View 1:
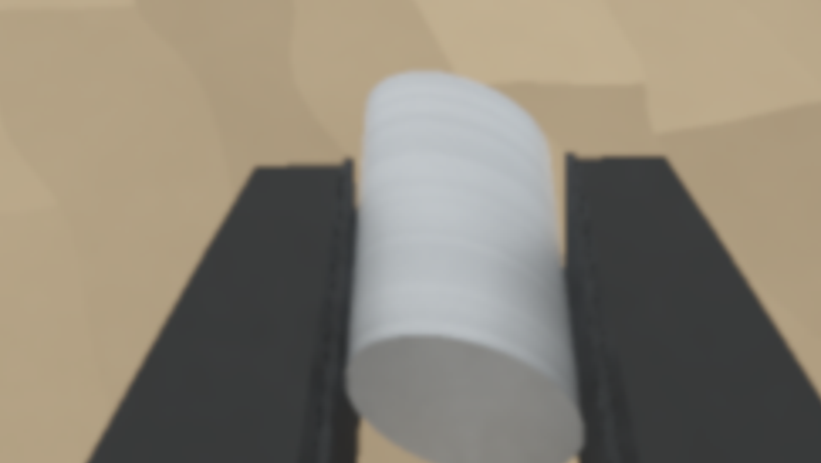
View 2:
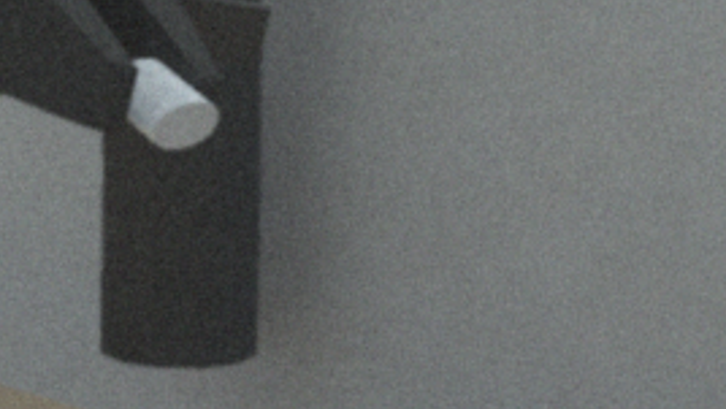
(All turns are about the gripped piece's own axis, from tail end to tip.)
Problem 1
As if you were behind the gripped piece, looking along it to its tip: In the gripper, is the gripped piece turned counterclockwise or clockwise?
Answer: clockwise
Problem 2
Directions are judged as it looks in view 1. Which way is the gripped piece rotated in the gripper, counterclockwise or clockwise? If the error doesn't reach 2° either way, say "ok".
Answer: clockwise
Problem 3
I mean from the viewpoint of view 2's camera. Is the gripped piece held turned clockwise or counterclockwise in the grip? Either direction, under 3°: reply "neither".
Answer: counterclockwise
